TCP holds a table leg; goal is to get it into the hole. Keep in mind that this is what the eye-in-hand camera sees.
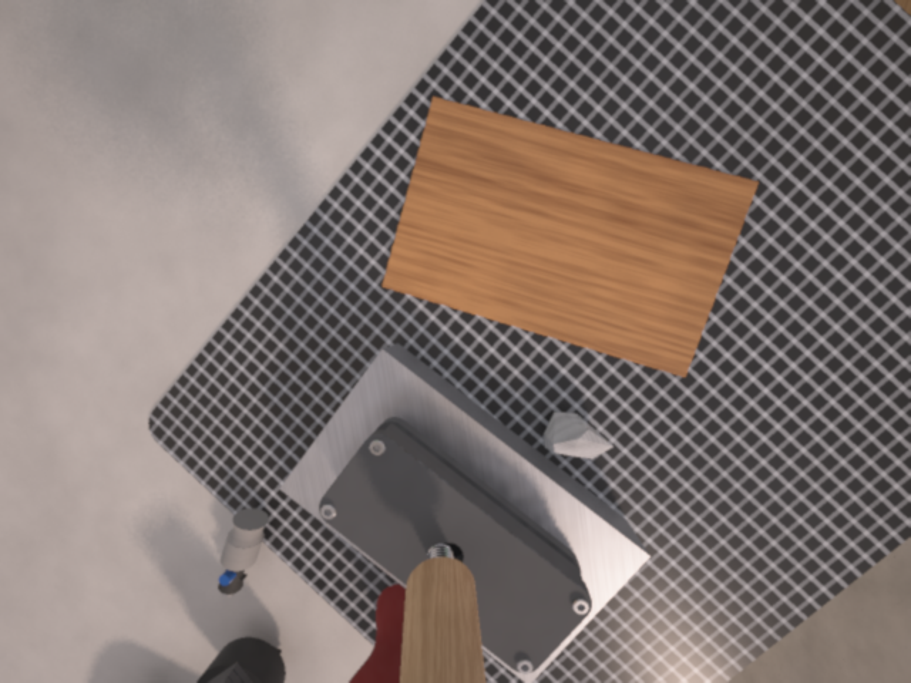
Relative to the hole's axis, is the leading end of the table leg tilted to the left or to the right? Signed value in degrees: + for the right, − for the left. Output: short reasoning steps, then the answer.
Leading end at (440, 555)
30 mm back along its center line: (441, 621)
If it were straight, that would be at (426, 620)
The difference has a component of 14.7 px to the right
At about 3.29 px/mm, that's 14.7 / 3.29 = 4.5 mm
Its back end leans asin(4.5 / 30) = 9° that way, so its leading end points to the left
Answer: -9
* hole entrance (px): (449, 555)
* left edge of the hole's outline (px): (436, 552)
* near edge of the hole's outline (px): (452, 542)
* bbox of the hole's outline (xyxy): [436, 542, 463, 568]
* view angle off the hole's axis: 36°
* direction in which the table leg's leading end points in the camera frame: [-0.06, -0.10, 0.99]
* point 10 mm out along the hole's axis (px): (447, 574)
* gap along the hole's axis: 0.8 mm
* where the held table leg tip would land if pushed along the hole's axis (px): (440, 553)
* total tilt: 9°
